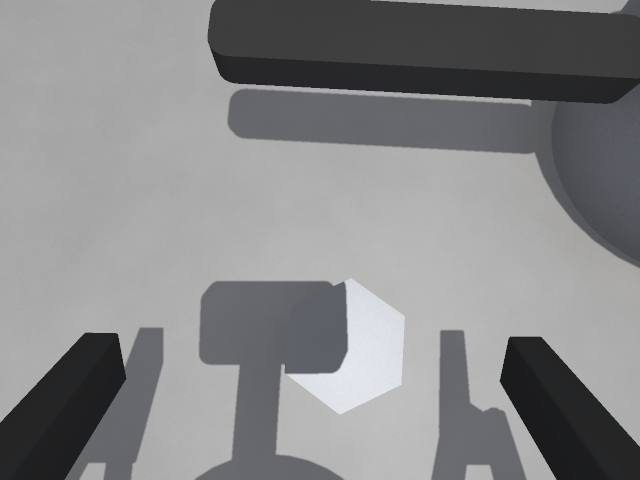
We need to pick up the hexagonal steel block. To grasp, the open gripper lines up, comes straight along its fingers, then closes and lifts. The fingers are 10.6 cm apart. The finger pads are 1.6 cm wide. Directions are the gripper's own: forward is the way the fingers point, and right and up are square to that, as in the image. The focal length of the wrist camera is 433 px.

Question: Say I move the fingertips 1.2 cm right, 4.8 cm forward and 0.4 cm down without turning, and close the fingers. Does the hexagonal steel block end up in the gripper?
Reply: Yes.

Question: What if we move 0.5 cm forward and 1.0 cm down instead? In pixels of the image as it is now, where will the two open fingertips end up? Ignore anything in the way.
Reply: (134, 375) and (492, 378)

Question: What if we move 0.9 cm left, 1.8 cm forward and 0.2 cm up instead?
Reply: (116, 313) and (453, 316)

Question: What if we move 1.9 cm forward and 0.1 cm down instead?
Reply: (148, 321) and (479, 324)
